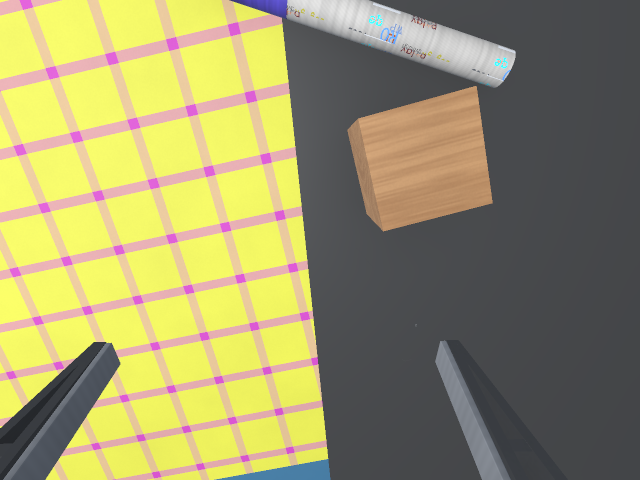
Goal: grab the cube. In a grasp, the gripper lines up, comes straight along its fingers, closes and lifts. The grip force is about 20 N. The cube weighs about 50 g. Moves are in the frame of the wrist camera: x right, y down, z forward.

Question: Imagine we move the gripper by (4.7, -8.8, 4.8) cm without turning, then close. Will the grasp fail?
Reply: Yes

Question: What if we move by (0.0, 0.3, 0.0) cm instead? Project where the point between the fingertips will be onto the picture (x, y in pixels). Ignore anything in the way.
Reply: (277, 364)

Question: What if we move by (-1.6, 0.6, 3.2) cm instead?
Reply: (244, 338)
